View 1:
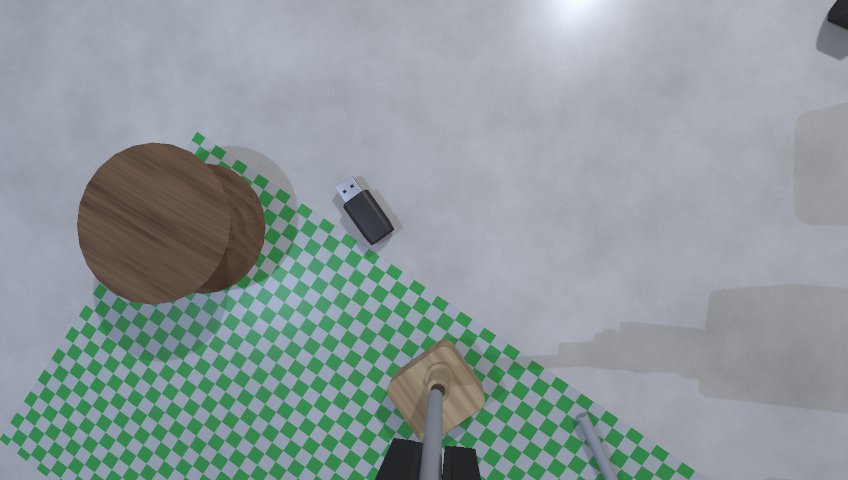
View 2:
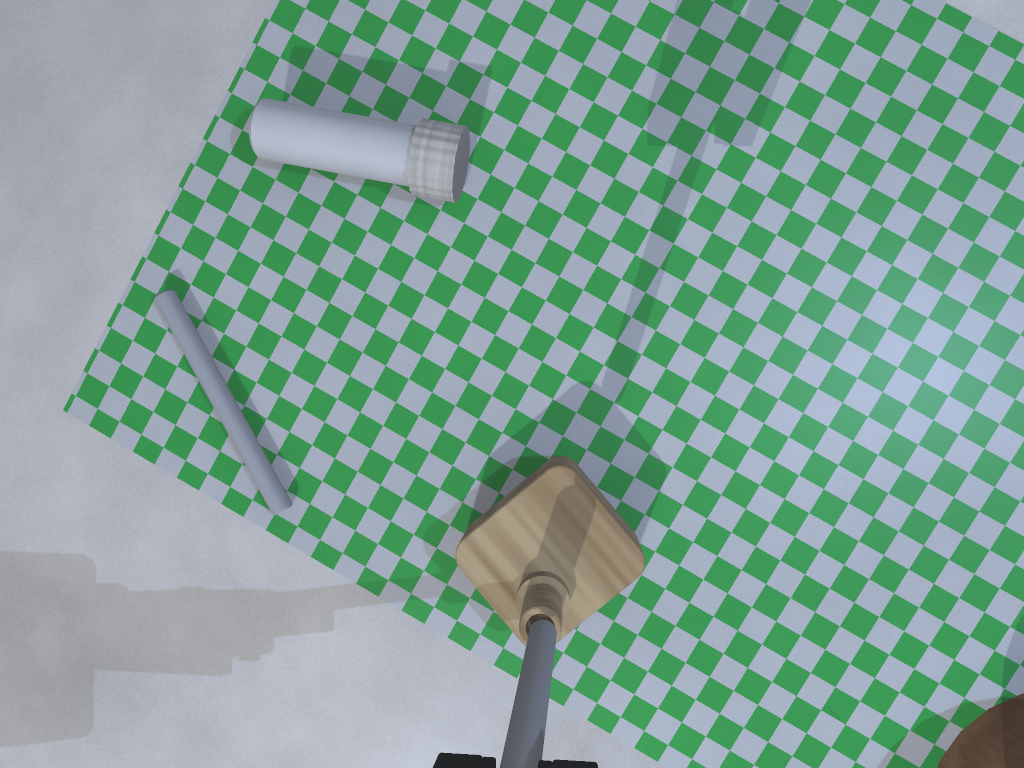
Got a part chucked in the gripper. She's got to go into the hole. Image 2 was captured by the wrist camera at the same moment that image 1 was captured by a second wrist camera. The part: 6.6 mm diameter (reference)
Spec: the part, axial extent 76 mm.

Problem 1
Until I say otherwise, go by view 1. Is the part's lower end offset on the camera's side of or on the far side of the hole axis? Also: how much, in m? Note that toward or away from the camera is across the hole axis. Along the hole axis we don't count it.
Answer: Far side, 0.0008 m
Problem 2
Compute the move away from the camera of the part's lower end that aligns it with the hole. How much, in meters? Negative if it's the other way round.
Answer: -0.0008
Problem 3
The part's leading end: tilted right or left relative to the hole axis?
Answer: Left
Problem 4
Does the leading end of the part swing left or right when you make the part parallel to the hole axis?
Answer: Right
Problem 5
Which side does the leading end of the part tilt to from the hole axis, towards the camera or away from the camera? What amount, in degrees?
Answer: Away, 1°
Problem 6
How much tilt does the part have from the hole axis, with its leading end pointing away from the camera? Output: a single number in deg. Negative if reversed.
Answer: +1
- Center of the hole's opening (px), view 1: [437, 391]
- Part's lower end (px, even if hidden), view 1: [435, 396]
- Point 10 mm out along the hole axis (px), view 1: [436, 399]
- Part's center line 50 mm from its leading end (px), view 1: [431, 450]
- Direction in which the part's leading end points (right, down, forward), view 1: [0.04, 0.03, 1.00]
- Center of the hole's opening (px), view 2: [540, 628]
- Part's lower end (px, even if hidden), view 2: [543, 632]
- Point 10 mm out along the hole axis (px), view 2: [538, 644]
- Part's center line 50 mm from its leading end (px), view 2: [523, 747]
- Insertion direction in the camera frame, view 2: [0.08, -0.04, 1.00]
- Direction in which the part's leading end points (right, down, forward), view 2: [0.11, -0.06, 0.99]
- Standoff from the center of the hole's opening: 0.0044 m
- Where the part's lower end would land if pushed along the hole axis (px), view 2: [543, 625]
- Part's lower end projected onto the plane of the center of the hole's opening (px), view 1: [435, 392]
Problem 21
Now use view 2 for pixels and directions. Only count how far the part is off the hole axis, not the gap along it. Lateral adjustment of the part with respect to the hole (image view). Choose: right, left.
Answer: Left
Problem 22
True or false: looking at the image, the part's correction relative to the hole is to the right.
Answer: False
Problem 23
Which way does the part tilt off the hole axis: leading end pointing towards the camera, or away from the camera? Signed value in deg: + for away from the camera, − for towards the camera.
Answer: -1
